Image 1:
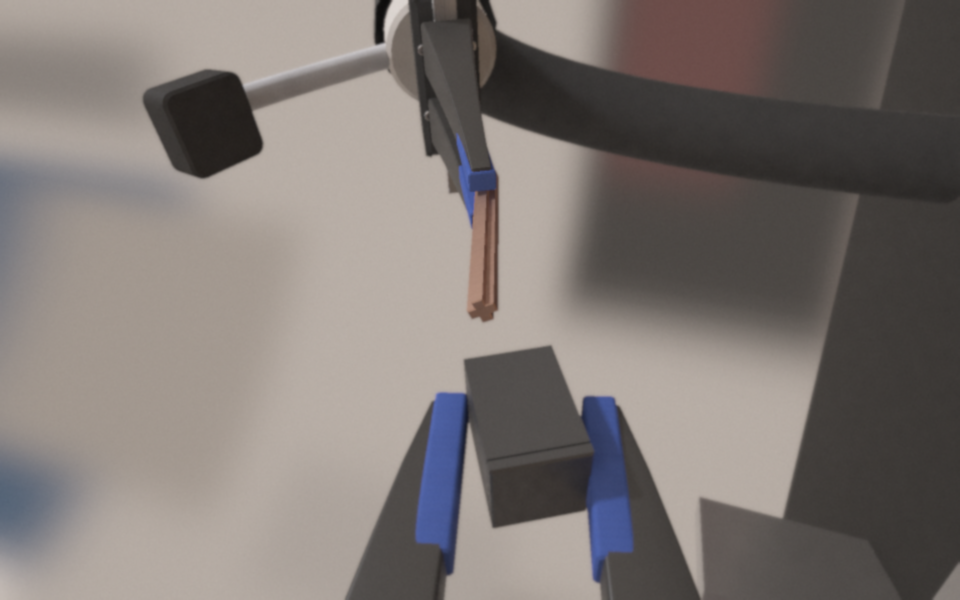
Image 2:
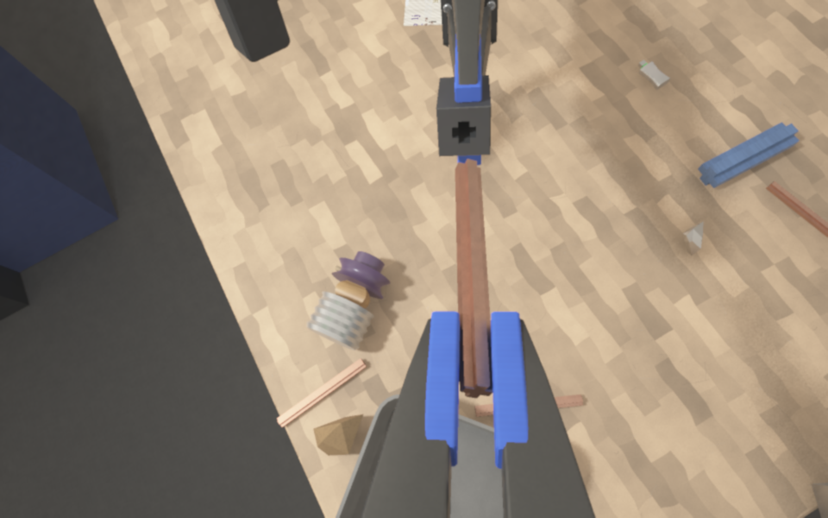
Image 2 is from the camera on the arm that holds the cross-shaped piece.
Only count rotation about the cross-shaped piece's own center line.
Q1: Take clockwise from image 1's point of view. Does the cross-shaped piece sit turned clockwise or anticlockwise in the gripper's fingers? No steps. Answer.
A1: anticlockwise
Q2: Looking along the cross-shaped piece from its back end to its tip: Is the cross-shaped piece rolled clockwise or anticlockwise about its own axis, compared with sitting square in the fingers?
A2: clockwise
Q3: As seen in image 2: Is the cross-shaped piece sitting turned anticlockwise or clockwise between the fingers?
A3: clockwise
